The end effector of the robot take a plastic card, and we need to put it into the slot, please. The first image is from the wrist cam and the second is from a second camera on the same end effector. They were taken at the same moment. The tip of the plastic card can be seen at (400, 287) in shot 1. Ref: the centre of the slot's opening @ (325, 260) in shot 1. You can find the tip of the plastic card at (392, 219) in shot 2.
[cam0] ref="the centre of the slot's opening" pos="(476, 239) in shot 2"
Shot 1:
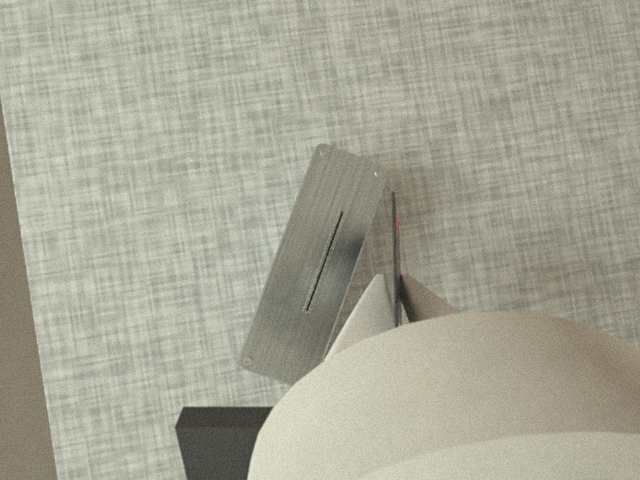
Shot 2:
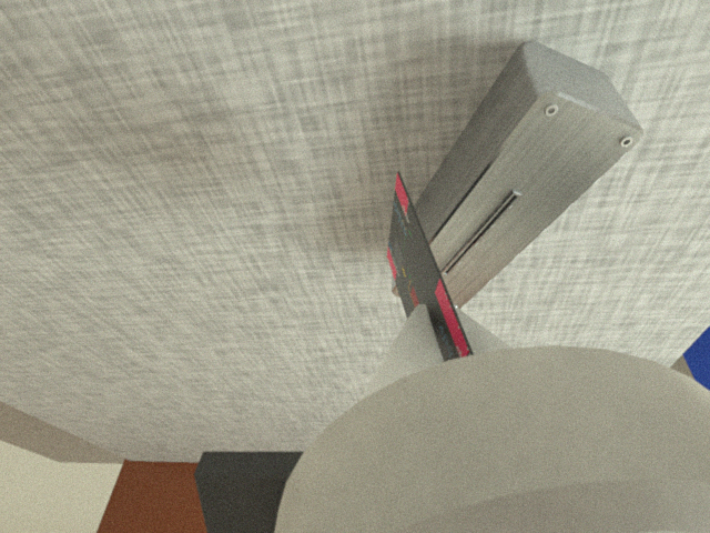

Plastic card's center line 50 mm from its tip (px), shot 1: (398, 285)
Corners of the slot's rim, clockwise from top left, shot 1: (340, 212), (343, 213), (309, 308), (306, 307)
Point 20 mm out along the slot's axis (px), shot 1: (328, 261)
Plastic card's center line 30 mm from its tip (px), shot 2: (414, 280)
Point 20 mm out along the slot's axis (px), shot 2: (482, 275)
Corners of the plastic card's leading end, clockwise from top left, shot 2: (396, 174), (398, 174), (388, 254), (386, 255)
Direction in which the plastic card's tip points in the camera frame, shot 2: [-0.23, -0.82, 0.53]
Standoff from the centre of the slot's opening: 4.0 mm
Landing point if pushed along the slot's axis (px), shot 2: (392, 213)
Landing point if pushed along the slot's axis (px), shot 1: (398, 286)
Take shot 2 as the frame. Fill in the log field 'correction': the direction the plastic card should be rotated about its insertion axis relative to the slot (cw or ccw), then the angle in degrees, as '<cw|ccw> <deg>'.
cw 20
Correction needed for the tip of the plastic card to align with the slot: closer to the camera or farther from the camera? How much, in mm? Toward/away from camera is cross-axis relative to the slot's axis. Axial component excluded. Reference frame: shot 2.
Farther, 21.3 mm
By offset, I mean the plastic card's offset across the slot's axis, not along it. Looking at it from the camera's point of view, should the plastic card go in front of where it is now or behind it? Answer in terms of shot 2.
behind
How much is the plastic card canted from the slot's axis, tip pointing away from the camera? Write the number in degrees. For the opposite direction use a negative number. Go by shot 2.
-10
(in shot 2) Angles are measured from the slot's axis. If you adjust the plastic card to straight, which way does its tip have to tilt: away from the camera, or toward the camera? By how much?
Away from the camera, 10 degrees
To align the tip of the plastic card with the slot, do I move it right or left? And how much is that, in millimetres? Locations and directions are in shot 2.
Right, 34.6 mm
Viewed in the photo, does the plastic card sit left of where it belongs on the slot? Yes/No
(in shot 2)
Yes
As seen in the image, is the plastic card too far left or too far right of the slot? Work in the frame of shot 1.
Too far right
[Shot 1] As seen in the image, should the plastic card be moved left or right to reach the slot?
Left
